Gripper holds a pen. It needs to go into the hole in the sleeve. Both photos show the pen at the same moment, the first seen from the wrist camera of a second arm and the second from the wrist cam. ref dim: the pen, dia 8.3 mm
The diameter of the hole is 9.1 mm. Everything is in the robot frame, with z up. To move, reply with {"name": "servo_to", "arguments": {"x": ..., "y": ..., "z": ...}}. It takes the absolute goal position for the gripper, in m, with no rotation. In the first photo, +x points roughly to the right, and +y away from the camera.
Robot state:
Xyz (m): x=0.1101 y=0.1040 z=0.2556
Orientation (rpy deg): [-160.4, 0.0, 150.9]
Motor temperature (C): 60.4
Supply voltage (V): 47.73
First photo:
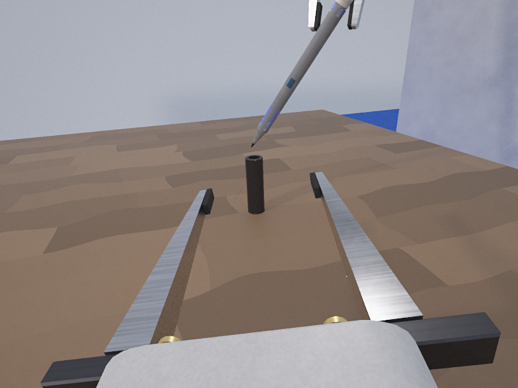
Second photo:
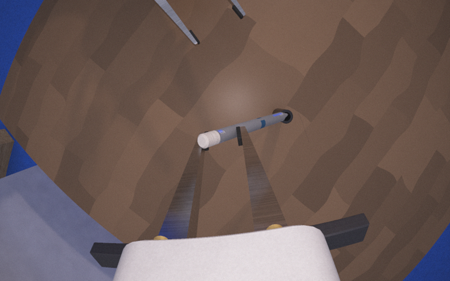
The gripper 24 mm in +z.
{"name": "servo_to", "arguments": {"x": 0.1101, "y": 0.1040, "z": 0.2796}}
